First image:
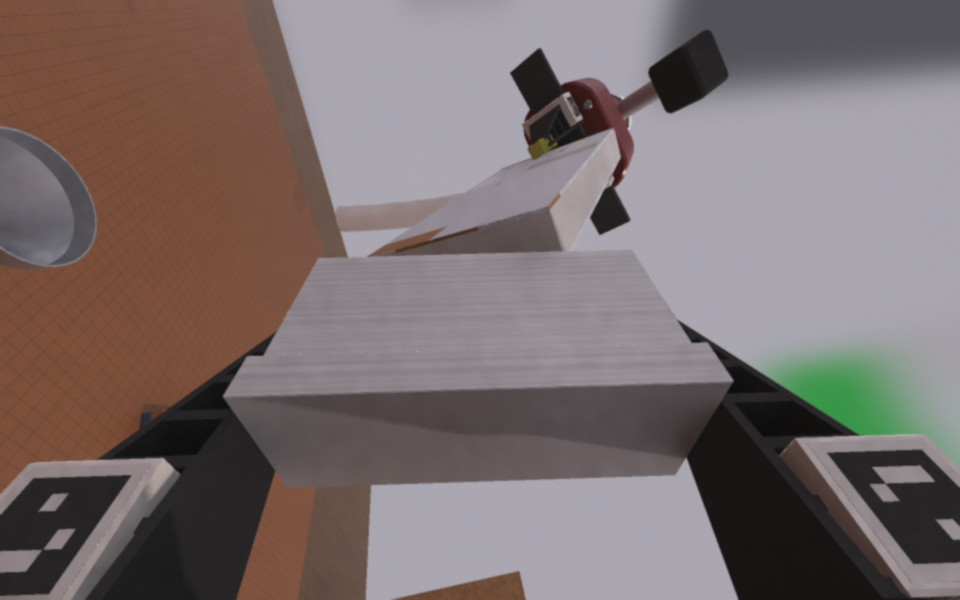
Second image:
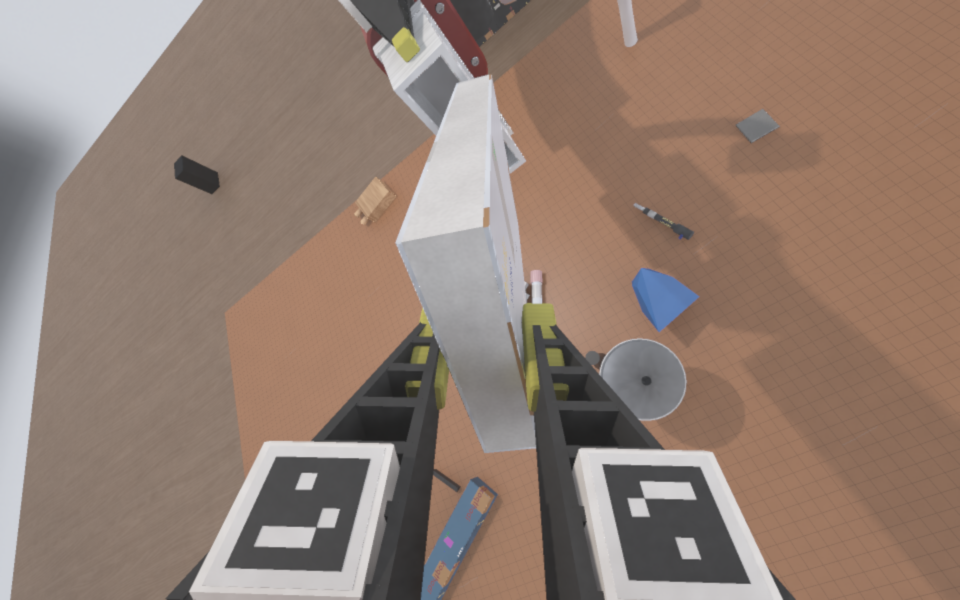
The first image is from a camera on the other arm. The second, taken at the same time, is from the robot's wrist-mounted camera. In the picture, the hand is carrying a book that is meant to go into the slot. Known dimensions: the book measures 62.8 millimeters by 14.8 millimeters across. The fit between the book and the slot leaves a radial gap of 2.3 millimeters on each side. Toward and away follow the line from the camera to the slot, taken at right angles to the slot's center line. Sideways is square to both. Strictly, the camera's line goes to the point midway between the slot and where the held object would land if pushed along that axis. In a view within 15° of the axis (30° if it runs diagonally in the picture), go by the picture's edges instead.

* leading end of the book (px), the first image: [451, 261]
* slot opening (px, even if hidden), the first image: [476, 296]
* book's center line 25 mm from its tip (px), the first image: [485, 230]
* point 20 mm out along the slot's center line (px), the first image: [475, 255]
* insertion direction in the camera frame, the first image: [0.02, 0.63, -0.78]
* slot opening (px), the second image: [469, 130]
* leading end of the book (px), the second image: [489, 154]
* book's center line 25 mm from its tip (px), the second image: [489, 174]
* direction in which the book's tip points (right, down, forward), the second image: [0.03, -0.63, 0.78]
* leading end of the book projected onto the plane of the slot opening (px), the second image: [480, 137]
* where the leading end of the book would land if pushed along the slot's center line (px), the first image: [449, 291]
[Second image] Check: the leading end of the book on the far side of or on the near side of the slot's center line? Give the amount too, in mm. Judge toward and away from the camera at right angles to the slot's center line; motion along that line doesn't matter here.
far side, 6 mm
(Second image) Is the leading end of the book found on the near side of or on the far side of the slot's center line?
far side
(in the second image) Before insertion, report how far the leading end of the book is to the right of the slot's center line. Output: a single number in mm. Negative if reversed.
3
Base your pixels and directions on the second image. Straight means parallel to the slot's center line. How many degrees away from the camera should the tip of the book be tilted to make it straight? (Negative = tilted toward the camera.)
-23°
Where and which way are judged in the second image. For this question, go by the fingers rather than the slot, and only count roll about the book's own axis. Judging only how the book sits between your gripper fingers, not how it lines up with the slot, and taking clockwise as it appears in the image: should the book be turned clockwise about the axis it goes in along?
Yes
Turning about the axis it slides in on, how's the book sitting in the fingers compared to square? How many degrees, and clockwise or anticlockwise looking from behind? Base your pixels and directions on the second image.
13 degrees anticlockwise
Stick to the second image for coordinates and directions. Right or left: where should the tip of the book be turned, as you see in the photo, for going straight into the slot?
left
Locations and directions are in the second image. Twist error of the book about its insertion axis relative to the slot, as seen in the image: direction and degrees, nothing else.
clockwise 24°
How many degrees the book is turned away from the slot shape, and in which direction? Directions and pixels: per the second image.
24° clockwise
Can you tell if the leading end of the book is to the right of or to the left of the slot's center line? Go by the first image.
left
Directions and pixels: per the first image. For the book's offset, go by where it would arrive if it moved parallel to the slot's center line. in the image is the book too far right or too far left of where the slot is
too far left
